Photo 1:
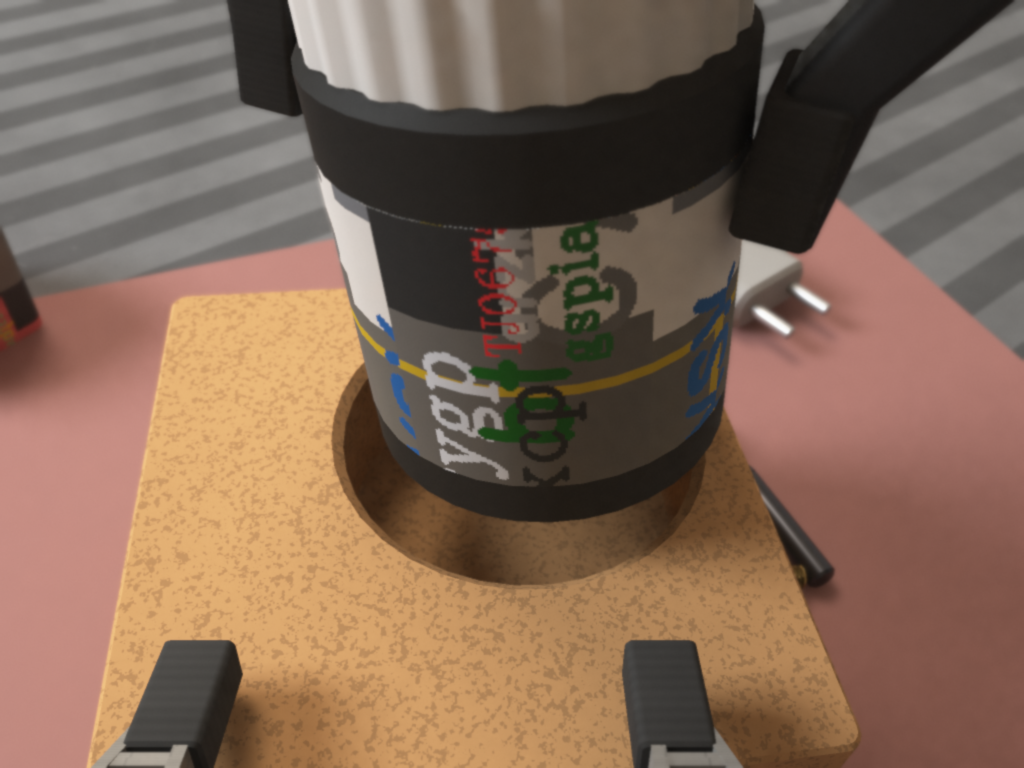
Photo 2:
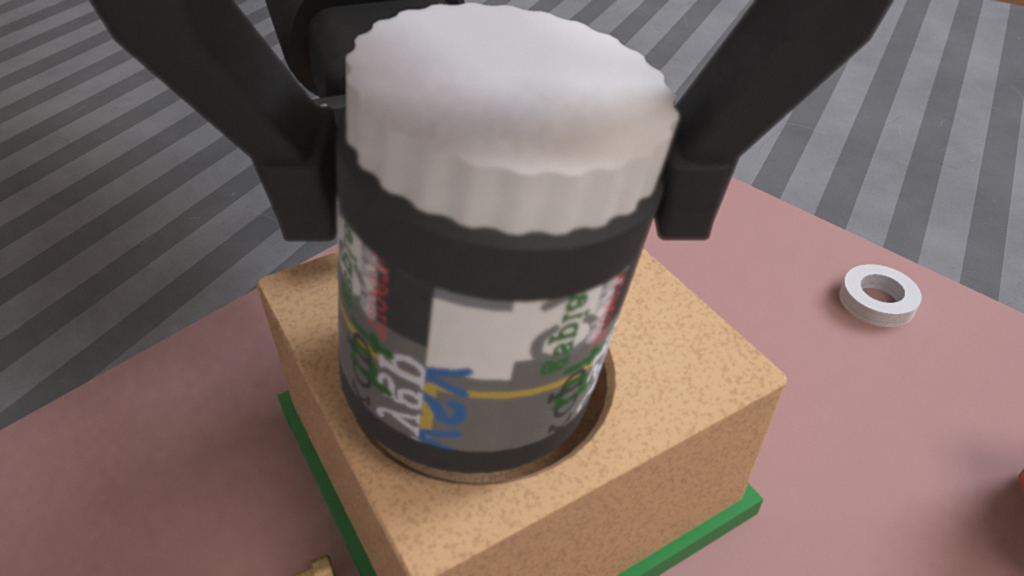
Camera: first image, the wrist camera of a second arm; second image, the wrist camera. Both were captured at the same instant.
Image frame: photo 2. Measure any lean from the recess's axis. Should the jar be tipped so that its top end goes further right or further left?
left
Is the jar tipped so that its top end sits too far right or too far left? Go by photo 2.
right
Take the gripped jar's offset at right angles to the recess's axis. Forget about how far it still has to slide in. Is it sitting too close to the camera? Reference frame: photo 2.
Yes
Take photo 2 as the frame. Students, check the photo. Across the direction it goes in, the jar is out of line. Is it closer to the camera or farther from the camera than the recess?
Closer
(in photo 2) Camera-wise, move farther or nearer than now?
Farther
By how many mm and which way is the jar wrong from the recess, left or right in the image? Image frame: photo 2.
4.1 mm left
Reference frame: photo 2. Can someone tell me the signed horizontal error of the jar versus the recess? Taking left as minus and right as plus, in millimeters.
-4.1 mm
